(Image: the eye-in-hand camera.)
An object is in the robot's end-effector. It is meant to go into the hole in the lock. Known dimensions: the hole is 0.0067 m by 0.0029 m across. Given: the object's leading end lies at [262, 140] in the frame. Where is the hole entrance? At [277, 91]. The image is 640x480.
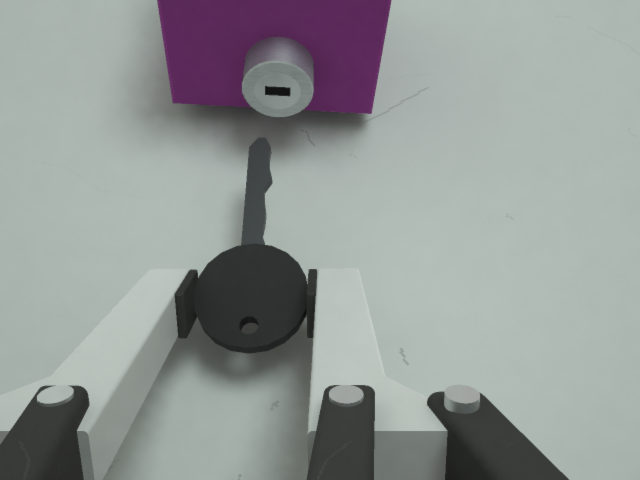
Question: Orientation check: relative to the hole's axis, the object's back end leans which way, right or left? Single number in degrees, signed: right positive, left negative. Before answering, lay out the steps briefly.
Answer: Leading end at [262, 140]
50 mm back along its center line: [249, 325]
If it were straight, that would be at [247, 313]
The difference has a component of 2.7 px right
At about 4.87 px/mm, that's 2.7 / 4.87 = 0.6 mm
Its back end leans asin(0.6 / 50) = 1° that way, so its leading end points left
Answer: +1
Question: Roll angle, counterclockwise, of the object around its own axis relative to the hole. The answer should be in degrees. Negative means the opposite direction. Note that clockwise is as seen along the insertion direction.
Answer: +5
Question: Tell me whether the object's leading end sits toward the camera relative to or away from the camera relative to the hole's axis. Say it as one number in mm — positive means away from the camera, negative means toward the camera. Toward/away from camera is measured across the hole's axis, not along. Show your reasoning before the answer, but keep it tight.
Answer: Leading end at [262, 140], hole at [277, 91]
Gap along the axis ≈ 14.4 mm
Pushed straight in, it lands at [265, 102]
Its miss has a component of 12.5 px away from the camera
Scale that way ≈ 2.96 px/mm
Offset = 12.5 / 2.96 = 4.2 mm
Answer: +4.2
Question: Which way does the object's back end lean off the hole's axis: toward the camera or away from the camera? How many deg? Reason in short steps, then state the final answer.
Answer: If it were straight, the object would be seen about 44° from end-on
It's seen about 50° from end-on
Its back end leans 50 - 44 = 6° away from the camera, so its leading end points toward the camera
Answer: away, 6°
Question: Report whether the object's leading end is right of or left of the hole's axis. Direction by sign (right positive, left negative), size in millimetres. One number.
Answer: -2.9
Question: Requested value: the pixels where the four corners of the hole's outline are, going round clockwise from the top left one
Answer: [264, 85], [290, 87], [290, 96], [264, 94]
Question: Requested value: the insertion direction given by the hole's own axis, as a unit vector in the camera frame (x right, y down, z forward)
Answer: [0.00, -0.79, 0.61]
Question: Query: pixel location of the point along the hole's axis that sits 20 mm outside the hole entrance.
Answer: [274, 145]
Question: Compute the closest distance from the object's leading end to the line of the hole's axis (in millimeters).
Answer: 5.1 mm
